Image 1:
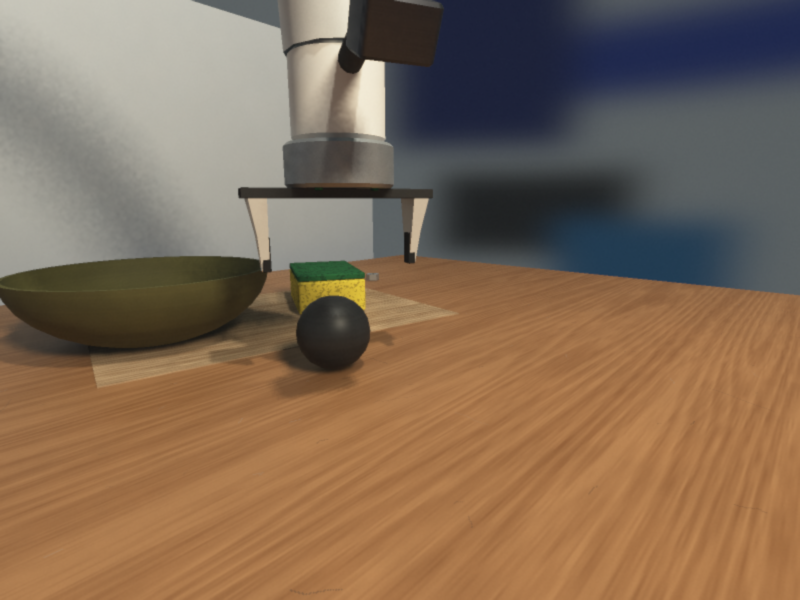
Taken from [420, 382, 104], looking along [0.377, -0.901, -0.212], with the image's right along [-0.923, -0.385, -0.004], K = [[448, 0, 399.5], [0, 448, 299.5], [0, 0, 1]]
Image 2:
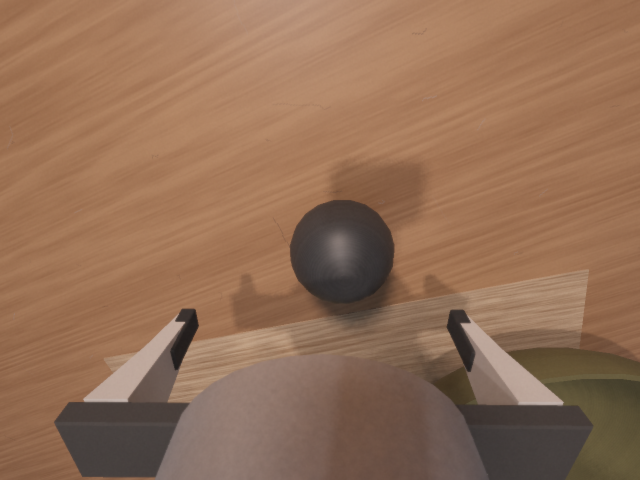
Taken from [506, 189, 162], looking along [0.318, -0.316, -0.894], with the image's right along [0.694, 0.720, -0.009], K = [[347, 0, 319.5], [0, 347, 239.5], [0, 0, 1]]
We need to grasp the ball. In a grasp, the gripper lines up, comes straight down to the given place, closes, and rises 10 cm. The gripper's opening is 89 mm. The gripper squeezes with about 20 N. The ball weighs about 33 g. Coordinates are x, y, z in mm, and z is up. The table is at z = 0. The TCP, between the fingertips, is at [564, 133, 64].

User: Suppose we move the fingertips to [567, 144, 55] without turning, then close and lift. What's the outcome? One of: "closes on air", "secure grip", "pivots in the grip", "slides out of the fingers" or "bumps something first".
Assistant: closes on air

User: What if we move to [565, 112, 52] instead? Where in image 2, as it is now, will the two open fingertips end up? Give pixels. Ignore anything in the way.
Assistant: [177, 327] and [395, 328]

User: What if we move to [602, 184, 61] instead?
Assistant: [372, 294] and [625, 295]

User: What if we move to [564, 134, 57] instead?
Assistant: [205, 303] and [442, 304]

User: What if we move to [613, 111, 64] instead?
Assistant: [258, 413] and [469, 414]
